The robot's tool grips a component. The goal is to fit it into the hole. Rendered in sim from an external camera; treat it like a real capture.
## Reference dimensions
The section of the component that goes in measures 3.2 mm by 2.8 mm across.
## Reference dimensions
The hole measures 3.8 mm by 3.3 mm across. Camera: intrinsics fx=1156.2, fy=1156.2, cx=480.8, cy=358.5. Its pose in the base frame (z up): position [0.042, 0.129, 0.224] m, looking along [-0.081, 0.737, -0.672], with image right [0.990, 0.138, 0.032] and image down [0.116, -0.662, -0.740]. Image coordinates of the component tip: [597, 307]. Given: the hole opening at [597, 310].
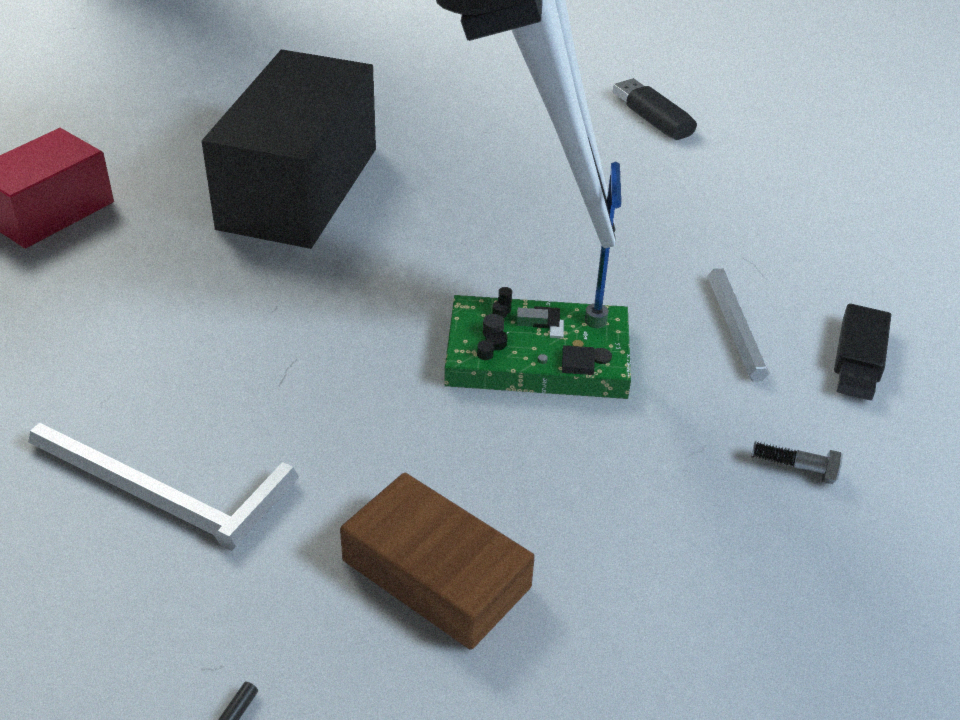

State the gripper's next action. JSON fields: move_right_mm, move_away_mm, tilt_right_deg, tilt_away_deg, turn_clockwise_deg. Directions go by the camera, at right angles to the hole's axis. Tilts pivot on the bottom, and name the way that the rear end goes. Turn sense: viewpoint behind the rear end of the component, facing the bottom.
{"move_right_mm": -0.1, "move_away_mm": 0.0, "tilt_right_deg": 0, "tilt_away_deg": 0, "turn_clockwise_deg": 0}

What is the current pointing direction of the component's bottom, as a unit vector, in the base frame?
[0.00, 0.00, -1.00]

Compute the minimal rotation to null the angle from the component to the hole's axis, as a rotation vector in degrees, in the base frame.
[0, 0, 0]

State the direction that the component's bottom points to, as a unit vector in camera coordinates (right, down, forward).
[-0.03, 0.74, 0.67]

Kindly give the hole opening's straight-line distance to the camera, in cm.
40.6 cm

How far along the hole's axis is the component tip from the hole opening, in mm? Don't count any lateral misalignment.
1.3 mm

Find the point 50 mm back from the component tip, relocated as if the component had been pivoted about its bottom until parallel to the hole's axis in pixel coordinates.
[613, 187]

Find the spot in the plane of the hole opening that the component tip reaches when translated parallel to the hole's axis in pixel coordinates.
[597, 310]
